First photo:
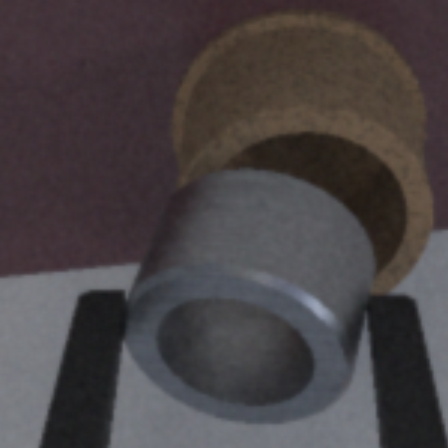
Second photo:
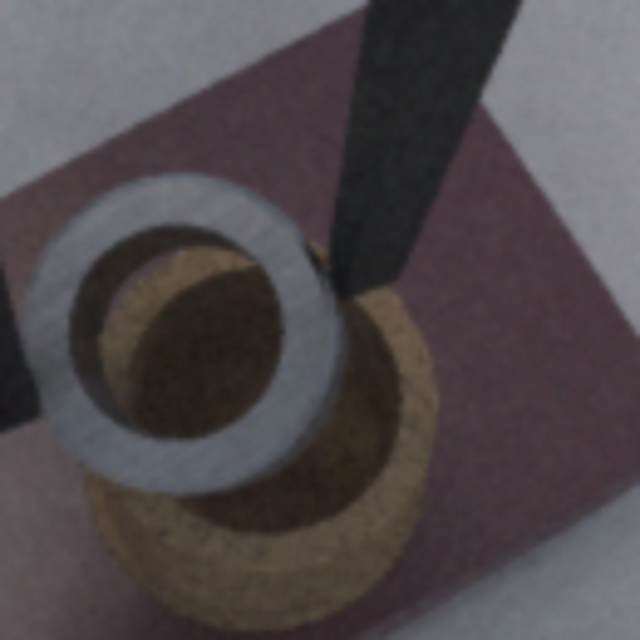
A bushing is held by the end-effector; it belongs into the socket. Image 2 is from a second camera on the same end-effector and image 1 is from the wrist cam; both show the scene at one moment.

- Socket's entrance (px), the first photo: (304, 221)
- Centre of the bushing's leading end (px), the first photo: (264, 254)
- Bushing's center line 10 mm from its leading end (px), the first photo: (248, 308)
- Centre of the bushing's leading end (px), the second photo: (199, 346)
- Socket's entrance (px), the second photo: (263, 397)
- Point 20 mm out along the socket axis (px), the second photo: (271, 342)
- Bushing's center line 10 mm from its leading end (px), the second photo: (186, 338)
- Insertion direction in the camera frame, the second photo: [0.00, 0.22, 0.98]
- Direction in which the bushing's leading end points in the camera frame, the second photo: [0.13, -0.01, 0.99]
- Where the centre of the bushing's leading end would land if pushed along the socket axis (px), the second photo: (198, 384)
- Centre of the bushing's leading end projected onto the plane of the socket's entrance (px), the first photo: (264, 197)

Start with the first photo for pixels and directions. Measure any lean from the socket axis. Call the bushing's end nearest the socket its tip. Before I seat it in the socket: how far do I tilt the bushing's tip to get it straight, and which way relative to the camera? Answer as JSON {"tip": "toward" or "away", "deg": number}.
{"tip": "away", "deg": 9}

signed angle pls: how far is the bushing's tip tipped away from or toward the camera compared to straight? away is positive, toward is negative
-9°

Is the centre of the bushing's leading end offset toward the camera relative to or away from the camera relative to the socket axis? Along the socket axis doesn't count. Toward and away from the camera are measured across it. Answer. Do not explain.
Toward
